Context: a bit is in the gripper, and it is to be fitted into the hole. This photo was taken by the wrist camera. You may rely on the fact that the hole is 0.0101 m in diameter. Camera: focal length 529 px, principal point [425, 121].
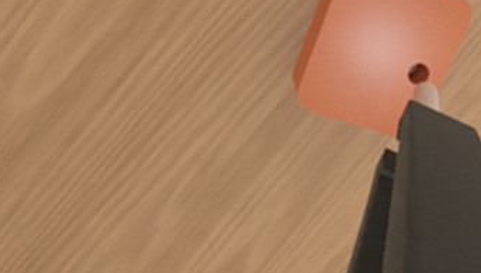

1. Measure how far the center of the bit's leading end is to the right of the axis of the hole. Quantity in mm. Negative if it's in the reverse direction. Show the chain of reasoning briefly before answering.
Leading end at [425, 93], hole at [418, 74]
Gap along the axis ≈ 27.3 mm
Pushed straight in, it lands at [406, 74]
Its miss has a component of 12.4 px to the left
Scale that way ≈ 2.2 px/mm
Offset = 12.4 / 2.2 = 5.6 mm
So: -5.6
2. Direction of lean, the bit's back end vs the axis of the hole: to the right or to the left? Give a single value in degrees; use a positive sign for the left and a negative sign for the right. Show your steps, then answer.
Leading end at [425, 93]
10 mm back along its center line: [425, 101]
If it were straight, that would be at [433, 101]
The difference has a component of 7.7 px to the left
At about 2.56 px/mm, that's 7.7 / 2.56 = 3.0 mm
Its back end leans asin(3.0 / 10) = 17° that way, so its leading end points to the right
So: 17
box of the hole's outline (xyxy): [407, 63, 429, 85]
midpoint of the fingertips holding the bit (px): [425, 148]
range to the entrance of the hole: 23.3 cm
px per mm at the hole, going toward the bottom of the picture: 2.2
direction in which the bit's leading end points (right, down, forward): [0.00, -0.34, 0.94]
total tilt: 18 degrees
